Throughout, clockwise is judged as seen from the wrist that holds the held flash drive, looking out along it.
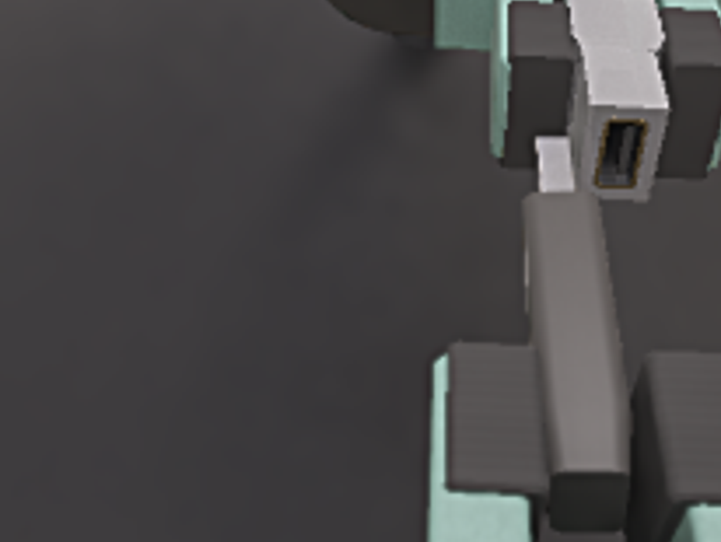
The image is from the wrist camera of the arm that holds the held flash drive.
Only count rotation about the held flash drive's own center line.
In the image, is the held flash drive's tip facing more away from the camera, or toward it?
away
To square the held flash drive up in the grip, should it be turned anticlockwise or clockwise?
clockwise
